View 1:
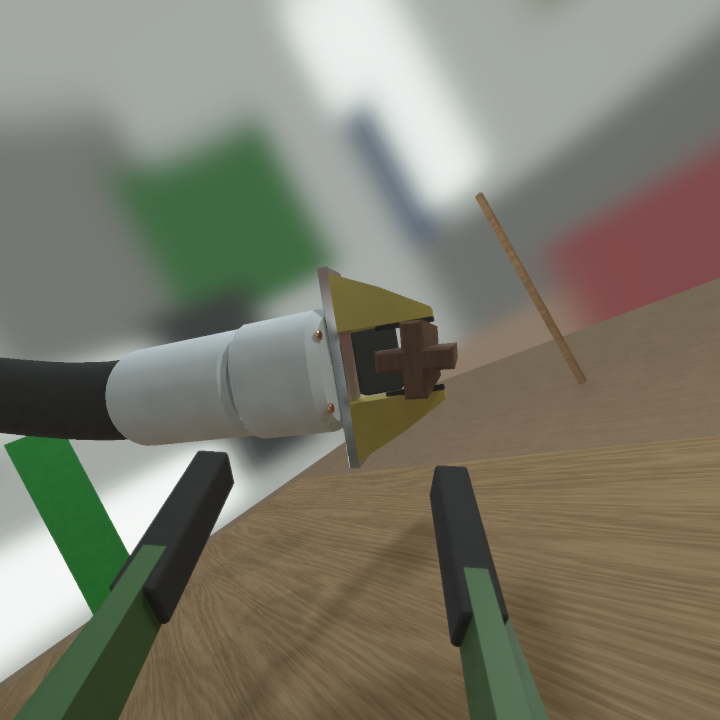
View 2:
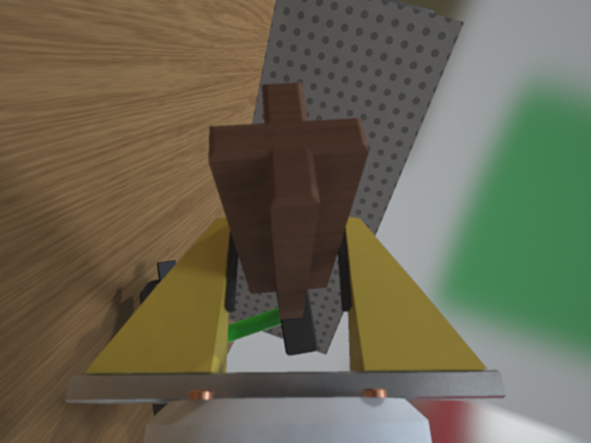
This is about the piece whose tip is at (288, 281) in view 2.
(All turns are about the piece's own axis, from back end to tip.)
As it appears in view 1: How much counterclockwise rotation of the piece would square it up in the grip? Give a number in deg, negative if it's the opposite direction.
5
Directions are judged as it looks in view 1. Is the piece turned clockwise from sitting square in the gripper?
yes
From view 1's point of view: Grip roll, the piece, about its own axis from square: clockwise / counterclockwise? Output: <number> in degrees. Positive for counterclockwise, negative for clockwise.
-5
